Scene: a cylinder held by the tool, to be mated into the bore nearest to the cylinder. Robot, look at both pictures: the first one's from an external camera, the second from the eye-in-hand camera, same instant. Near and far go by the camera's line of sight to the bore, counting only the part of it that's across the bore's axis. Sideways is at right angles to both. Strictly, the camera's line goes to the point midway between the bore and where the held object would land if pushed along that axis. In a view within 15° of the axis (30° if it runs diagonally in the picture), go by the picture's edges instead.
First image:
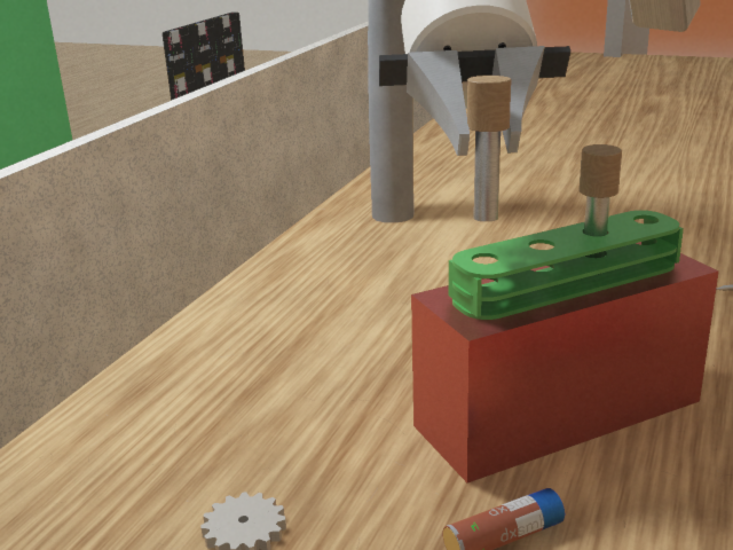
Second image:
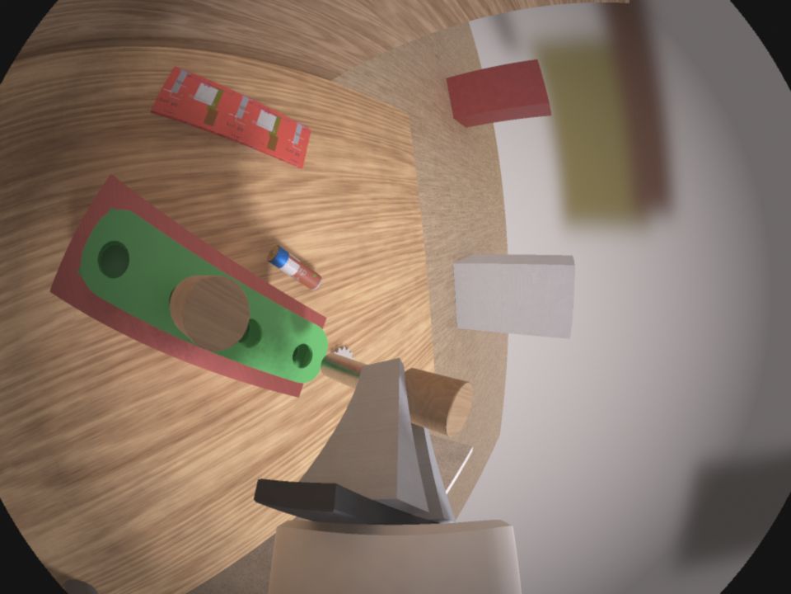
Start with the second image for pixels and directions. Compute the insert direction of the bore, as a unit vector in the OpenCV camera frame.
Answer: [-0.82, -0.04, 0.57]
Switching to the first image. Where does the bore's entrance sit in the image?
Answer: (485, 258)
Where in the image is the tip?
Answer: (485, 218)
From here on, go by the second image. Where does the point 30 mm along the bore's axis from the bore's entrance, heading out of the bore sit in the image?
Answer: (333, 366)
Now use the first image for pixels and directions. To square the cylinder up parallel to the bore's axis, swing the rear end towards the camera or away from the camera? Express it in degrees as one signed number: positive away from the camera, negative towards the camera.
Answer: -3
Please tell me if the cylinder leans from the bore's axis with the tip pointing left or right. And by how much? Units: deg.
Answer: 0 deg
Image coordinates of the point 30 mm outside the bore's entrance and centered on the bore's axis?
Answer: (486, 212)
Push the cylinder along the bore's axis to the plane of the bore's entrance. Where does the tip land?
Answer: (485, 258)
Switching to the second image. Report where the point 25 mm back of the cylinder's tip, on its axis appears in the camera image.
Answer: (360, 376)
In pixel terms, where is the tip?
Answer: (330, 364)
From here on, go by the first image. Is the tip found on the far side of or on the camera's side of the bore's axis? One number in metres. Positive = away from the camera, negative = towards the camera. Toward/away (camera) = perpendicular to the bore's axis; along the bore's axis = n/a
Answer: -0.0005
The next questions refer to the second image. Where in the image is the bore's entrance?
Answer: (302, 356)
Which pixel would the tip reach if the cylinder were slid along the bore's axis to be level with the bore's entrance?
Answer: (303, 355)
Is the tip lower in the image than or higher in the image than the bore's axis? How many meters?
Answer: 0.0005 m higher
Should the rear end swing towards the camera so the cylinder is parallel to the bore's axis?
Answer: No
